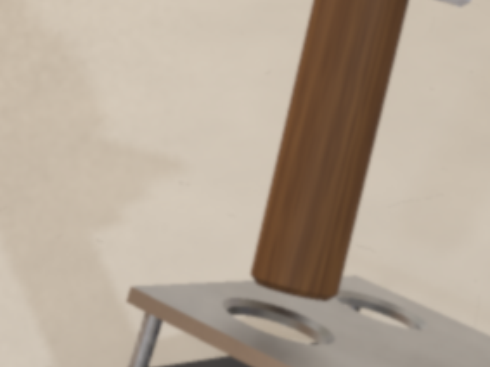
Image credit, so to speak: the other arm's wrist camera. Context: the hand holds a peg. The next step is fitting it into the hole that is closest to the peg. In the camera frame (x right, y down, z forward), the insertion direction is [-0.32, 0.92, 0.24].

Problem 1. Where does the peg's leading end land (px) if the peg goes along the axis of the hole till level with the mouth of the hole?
(282, 320)

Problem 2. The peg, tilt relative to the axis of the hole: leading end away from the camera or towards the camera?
Towards

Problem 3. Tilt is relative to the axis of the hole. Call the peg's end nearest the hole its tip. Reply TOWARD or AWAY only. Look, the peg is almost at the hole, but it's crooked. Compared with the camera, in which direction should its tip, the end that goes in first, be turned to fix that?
AWAY

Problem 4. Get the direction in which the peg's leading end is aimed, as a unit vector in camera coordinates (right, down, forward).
[-0.23, 0.96, 0.13]

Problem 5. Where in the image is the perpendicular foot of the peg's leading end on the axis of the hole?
(288, 291)

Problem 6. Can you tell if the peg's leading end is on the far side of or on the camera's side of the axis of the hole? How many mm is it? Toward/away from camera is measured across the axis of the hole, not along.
Far side, 1.1 mm

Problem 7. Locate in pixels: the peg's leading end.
(292, 291)

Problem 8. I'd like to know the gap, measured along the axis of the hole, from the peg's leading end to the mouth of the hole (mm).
8.4 mm

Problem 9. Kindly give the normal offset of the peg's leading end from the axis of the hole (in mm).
1.4 mm
